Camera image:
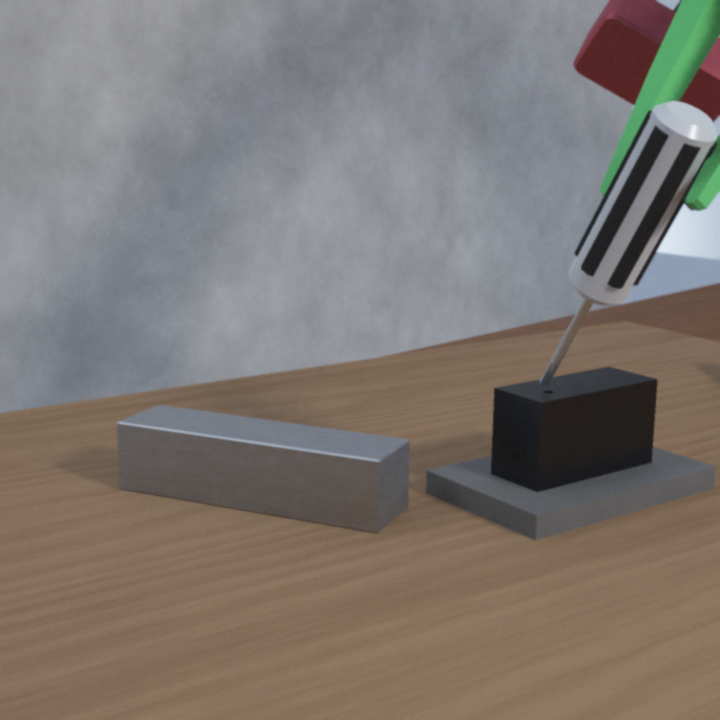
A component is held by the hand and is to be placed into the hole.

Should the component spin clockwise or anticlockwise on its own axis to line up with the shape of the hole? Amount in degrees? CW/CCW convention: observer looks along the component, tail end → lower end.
Can't tell exactly from this view: somewhere between 33° clockwise and 13° anticlockwise. A closer look or another angle would help.

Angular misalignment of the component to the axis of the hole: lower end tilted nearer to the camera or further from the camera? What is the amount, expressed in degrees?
22° further

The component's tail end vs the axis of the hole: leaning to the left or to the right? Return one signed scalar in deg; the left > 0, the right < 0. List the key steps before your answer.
Lower end at [543, 383]
50 mm back along its center line: [604, 271]
If it were straight, that would be at [550, 242]
The difference has a component of 54.5 px to the right
At about 3.02 px/mm, that's 54.5 / 3.02 = 18.0 mm
Its tail end leans asin(18.0 / 50) = 21° that way, so its lower end points to the left
Answer: -21

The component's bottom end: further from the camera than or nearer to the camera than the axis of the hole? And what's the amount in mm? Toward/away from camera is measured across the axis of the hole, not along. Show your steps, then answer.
Lower end at [543, 383], hole at [548, 392]
Gap along the axis ≈ 2.5 mm
Pushed straight in, it lands at [543, 390]
Its miss has a component of 1.3 px further from the camera
Scale that way ≈ 0.7 px/mm
Offset = 1.3 / 0.7 = 1.9 mm
Answer: 1.9 mm further
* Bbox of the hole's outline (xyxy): [543, 390, 553, 393]
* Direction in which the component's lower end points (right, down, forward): [-0.31, 0.75, 0.58]
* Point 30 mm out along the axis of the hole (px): [552, 308]
